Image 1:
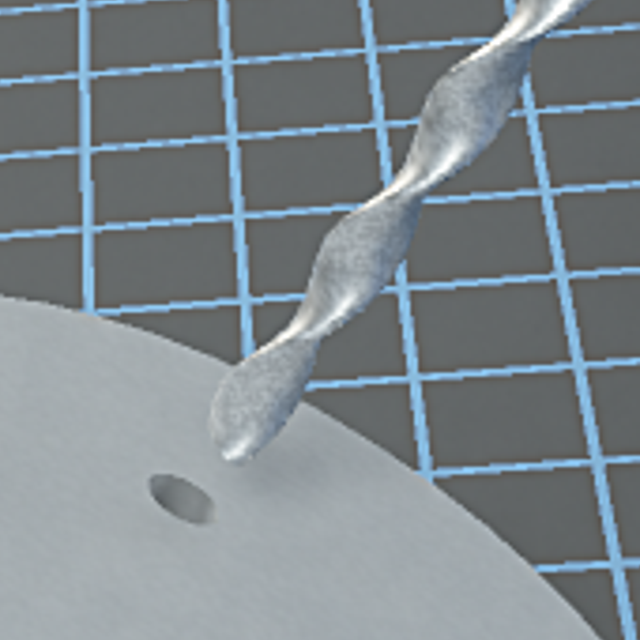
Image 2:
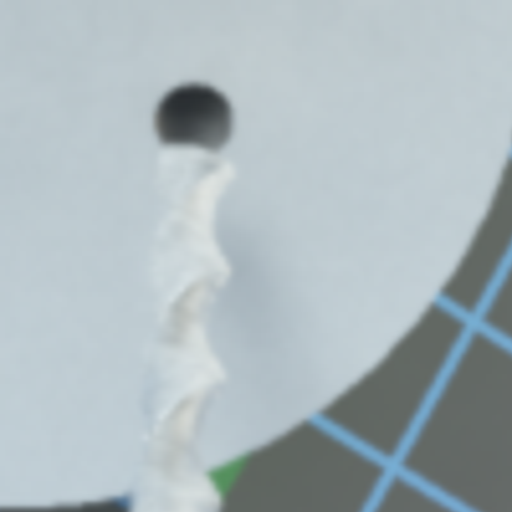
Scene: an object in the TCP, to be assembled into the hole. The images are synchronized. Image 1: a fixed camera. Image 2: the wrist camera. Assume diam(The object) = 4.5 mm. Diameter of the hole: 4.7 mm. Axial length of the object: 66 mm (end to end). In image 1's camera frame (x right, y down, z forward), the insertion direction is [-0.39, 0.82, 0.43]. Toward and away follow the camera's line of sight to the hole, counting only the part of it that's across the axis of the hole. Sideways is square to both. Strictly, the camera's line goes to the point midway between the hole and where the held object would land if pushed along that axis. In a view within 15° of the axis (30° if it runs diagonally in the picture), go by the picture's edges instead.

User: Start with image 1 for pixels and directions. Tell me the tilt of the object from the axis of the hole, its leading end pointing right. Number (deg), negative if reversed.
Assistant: -5

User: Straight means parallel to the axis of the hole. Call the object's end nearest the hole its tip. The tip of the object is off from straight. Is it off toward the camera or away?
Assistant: toward

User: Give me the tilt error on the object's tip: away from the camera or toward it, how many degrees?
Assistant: Toward the camera, 2°

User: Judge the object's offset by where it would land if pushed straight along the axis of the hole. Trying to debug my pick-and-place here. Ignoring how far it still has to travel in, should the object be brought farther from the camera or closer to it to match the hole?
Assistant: Closer
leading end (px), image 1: [225, 441]
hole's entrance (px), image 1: [183, 499]
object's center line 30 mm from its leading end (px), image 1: [508, 51]
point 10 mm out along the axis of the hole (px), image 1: [260, 369]
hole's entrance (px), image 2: [194, 121]
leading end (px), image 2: [196, 163]
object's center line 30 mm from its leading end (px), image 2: [179, 449]
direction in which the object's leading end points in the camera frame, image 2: [0.04, -0.63, 0.78]
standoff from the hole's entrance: 4 mm
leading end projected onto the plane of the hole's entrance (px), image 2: [195, 133]
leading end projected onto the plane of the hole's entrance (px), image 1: [191, 498]

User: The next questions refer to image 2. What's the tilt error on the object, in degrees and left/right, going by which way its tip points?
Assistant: 2° right

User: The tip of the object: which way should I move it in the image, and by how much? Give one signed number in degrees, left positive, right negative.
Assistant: 2°
